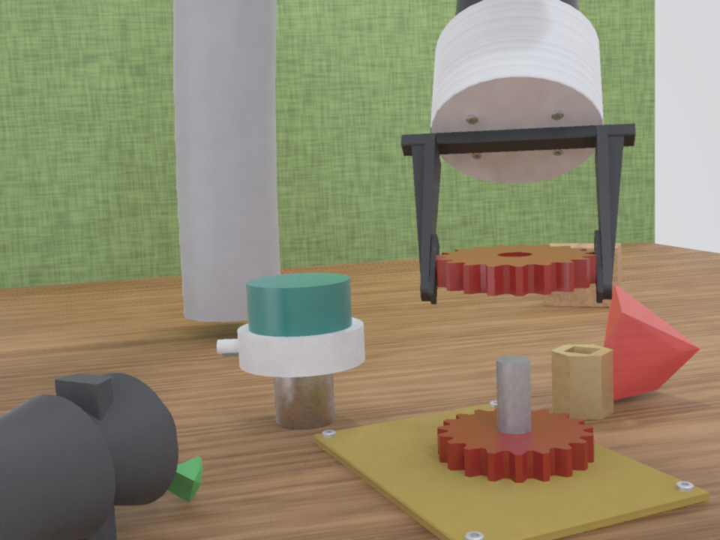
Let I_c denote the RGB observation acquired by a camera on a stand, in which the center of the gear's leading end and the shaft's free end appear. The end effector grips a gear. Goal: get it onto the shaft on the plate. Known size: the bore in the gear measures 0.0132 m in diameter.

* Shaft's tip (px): (512, 359)
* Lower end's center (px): (515, 281)
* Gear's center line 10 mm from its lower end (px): (514, 255)
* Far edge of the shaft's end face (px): (512, 355)
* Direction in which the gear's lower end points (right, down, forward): [0.04, 0.99, 0.15]
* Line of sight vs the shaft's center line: 76.7°

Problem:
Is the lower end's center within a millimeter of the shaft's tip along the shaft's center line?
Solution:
No
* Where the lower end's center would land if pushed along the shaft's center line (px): (516, 358)

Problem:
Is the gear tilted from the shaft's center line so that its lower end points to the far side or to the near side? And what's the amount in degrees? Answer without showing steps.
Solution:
1.4° to the far side
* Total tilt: 1.4°
